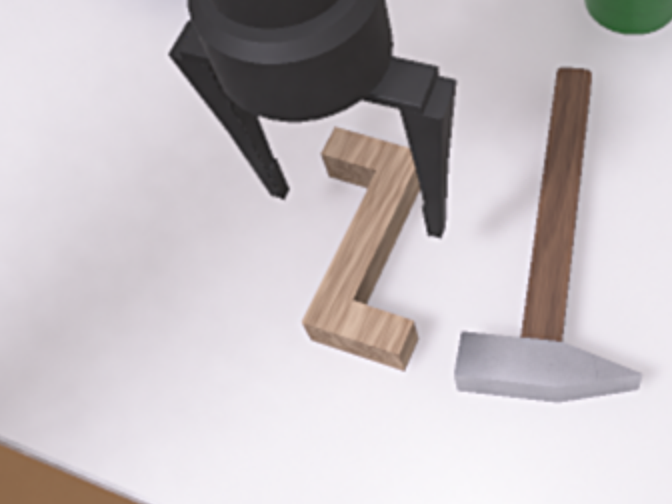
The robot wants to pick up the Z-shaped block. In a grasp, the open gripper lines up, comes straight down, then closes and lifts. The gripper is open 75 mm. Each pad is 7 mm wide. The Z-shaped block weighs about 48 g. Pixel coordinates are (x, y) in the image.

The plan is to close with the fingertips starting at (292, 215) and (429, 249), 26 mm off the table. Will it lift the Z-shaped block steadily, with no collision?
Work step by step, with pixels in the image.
Way in: clear.
Between the pads: nothing. They close 3 mm short of it.
Answer: No.
